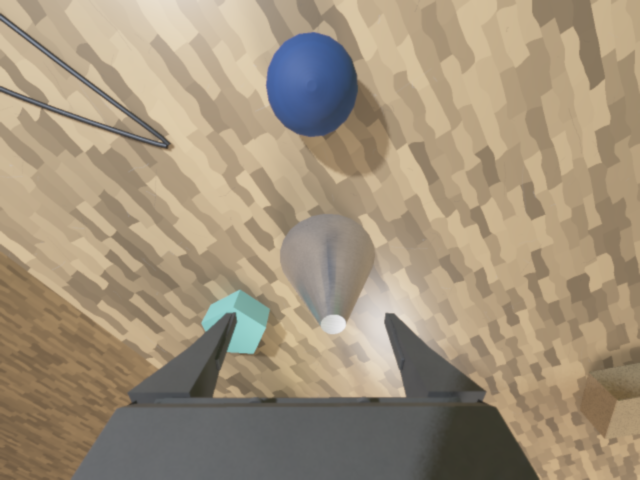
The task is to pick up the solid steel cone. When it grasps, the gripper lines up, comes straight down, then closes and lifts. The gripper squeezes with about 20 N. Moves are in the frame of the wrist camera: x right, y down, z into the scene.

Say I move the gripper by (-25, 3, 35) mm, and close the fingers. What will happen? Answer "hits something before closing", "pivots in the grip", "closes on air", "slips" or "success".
hits something before closing
